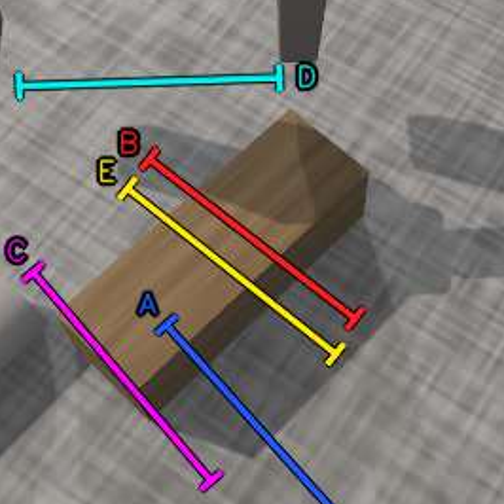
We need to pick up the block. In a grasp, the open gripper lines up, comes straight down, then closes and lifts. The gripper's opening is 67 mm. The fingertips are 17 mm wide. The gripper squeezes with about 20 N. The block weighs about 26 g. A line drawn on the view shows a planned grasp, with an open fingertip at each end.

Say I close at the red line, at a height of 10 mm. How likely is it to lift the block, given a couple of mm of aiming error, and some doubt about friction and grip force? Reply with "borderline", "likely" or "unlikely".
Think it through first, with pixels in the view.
Open fingertips: (149, 159) and (354, 318)
Way in: clear.
The fingers overlap it by 12 mm from their tips.
Width at the pads: 25 mm
Once gripped, the pads press on it head-on.
Weight: about 26 g
Center of mass: (222, 260), 9 mm horizontally from the middle of where it's gripped
The pads can hold that.
Answer: likely
